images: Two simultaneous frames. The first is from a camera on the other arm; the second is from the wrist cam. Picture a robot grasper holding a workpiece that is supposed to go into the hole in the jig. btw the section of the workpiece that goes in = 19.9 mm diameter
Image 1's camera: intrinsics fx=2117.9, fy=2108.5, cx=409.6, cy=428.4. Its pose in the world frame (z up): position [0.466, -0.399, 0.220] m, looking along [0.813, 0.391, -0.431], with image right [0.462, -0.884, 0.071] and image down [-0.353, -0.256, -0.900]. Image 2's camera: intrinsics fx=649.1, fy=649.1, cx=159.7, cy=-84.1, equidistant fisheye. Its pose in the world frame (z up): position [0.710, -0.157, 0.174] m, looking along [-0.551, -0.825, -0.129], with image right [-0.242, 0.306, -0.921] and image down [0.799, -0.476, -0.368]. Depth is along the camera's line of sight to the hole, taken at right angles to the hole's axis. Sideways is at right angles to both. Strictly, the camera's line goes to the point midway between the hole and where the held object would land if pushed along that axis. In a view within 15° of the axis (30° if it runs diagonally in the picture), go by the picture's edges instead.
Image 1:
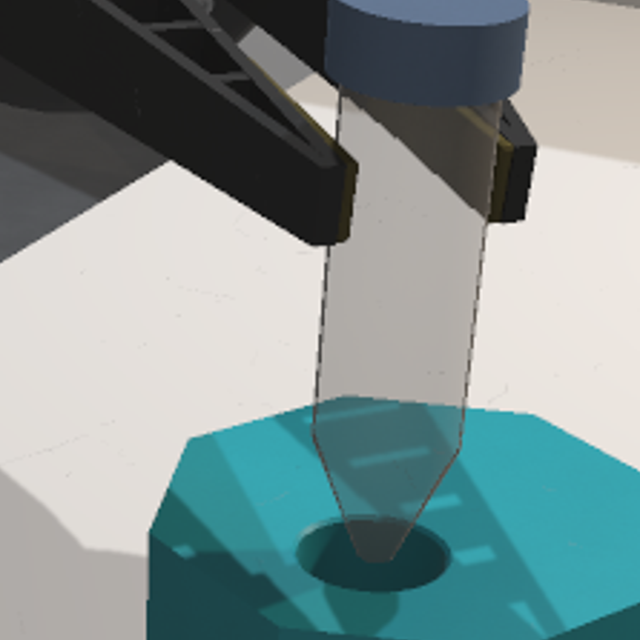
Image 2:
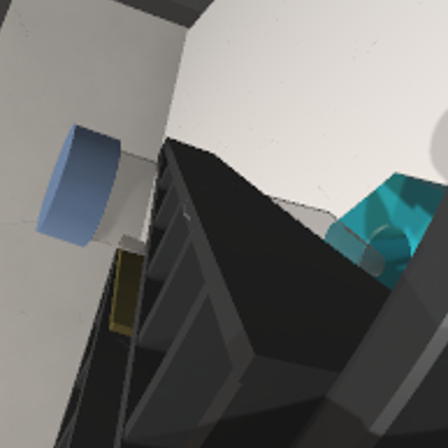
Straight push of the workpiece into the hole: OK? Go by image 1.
Not yet. Move the workpiece 0.9 mm away from the viewer. Then push it straight in.
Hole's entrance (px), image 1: (371, 552)
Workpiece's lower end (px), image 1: (375, 553)
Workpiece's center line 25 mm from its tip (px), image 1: (391, 389)
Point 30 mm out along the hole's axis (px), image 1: (386, 350)
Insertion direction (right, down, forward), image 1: [-0.07, 0.90, 0.43]
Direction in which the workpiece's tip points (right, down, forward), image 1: [-0.09, 0.88, 0.46]
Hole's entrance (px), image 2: (381, 268)
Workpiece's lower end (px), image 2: (378, 265)
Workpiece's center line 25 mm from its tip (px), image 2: (286, 245)
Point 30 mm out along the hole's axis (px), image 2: (270, 245)
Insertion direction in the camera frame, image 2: [0.92, 0.37, 0.13]
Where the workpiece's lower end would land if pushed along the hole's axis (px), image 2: (379, 265)
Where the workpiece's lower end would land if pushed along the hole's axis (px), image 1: (374, 555)
